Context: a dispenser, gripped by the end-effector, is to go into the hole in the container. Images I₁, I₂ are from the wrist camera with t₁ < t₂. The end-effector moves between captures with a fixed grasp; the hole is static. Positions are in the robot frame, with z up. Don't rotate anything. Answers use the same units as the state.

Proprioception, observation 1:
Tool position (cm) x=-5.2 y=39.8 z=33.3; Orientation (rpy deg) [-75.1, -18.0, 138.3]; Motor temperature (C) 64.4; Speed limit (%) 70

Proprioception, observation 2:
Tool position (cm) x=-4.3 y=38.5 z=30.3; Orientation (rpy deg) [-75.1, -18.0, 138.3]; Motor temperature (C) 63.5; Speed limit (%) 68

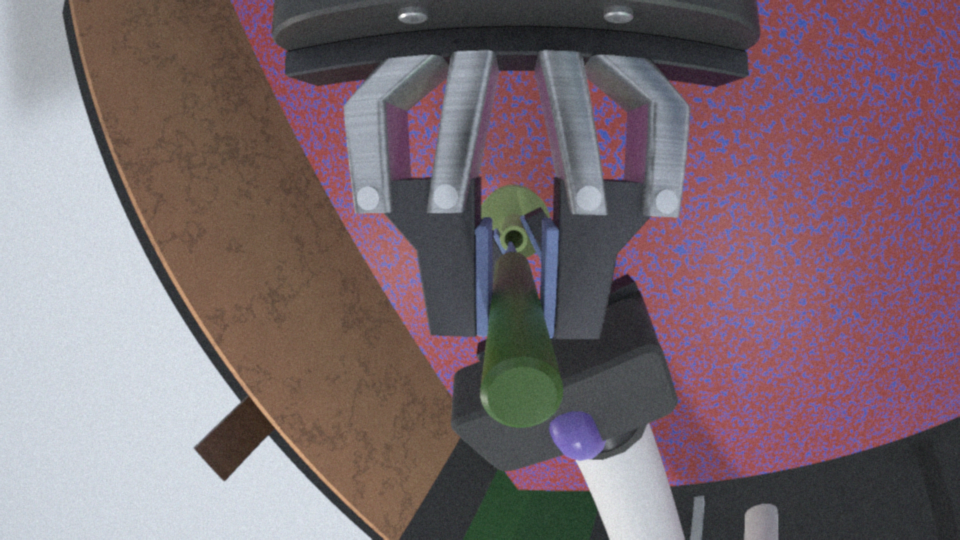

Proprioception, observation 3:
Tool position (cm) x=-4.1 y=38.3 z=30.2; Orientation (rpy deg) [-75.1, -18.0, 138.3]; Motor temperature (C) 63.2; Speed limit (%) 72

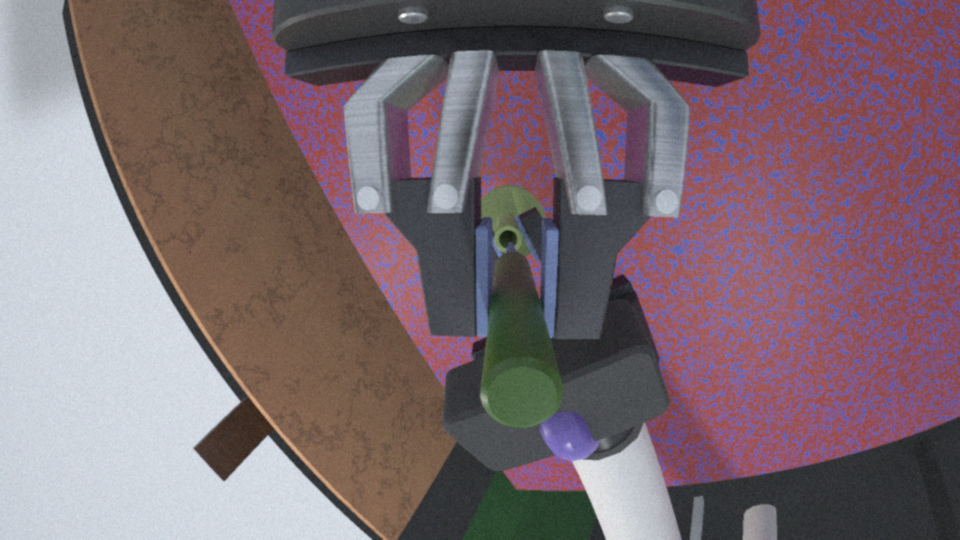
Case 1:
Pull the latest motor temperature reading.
63.2 C
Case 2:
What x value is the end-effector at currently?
-4.1
